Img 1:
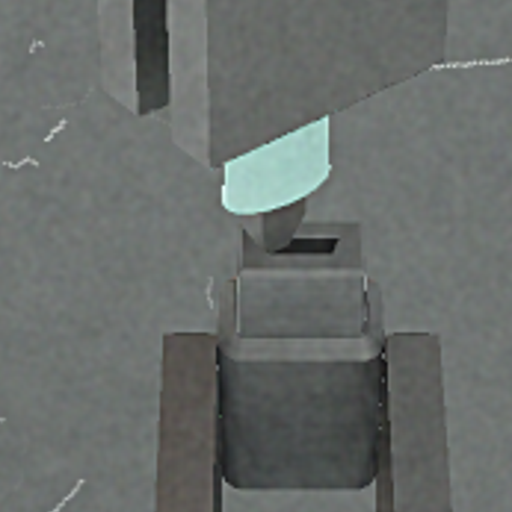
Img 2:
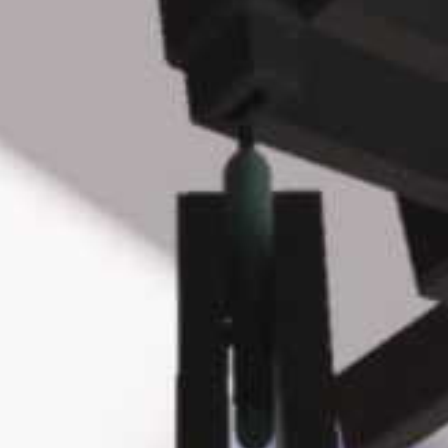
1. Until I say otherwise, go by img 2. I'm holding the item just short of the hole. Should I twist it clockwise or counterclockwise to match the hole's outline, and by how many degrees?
Clockwise, 39 degrees.
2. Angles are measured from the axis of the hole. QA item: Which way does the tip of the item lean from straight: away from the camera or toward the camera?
The tip leans 5° away from the camera.
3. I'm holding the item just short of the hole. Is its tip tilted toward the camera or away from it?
Away from the camera.
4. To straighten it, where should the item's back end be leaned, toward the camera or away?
It should be leaned away from the camera.
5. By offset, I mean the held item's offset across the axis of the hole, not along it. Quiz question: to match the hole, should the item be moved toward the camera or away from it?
Toward it
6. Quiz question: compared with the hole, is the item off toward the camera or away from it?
Away from it
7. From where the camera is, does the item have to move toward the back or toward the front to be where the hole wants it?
front
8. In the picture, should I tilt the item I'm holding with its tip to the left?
Yes
